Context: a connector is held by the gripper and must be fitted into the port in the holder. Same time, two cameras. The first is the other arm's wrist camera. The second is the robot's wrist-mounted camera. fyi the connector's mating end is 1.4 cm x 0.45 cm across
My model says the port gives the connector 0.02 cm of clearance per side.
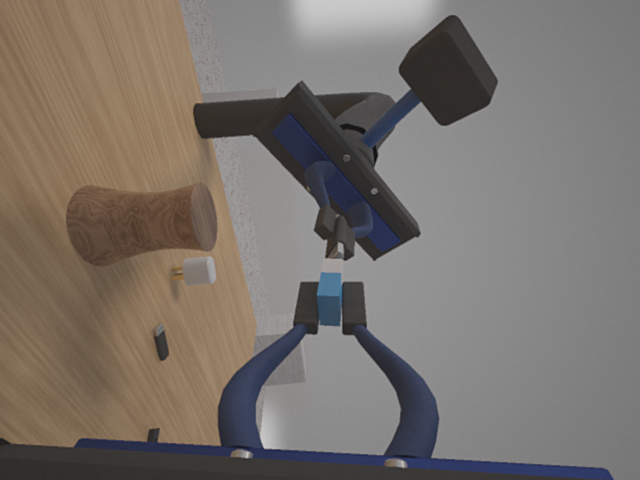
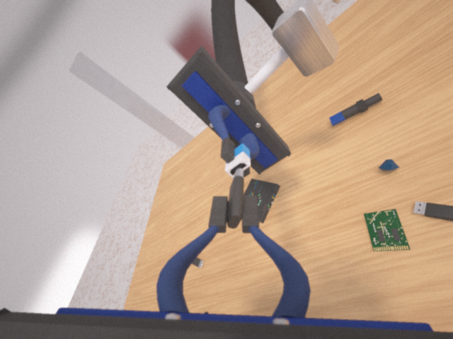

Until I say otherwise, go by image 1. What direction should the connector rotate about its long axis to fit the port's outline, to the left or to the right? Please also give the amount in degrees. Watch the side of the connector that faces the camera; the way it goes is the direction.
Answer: 31° left

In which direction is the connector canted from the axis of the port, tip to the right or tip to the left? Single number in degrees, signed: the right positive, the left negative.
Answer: 2

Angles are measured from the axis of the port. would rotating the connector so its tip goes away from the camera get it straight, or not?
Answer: yes

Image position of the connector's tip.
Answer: (334, 262)

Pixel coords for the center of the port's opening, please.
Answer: (333, 273)

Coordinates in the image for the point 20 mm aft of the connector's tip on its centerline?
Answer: (336, 242)

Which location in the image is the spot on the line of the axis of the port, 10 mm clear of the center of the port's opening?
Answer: (335, 260)

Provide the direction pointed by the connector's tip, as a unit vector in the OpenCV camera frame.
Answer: [-0.09, 0.51, -0.86]

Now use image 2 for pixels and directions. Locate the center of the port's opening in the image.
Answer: (237, 168)

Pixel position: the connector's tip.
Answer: (237, 174)

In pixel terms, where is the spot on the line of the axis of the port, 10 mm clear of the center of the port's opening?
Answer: (237, 176)

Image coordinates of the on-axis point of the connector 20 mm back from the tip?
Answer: (236, 194)

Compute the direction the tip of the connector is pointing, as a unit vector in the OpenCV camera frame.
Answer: [0.08, -0.64, 0.76]

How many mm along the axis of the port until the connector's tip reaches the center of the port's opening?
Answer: 7.9 mm

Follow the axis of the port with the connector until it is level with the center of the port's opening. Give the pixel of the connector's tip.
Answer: (237, 168)

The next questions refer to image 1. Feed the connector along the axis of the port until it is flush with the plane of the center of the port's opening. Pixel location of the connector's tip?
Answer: (333, 273)

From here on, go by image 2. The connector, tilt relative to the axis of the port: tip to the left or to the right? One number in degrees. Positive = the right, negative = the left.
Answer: 1

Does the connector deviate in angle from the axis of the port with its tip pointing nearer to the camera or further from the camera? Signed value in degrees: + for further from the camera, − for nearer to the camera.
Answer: -4

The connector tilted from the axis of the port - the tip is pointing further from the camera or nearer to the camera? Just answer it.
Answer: nearer
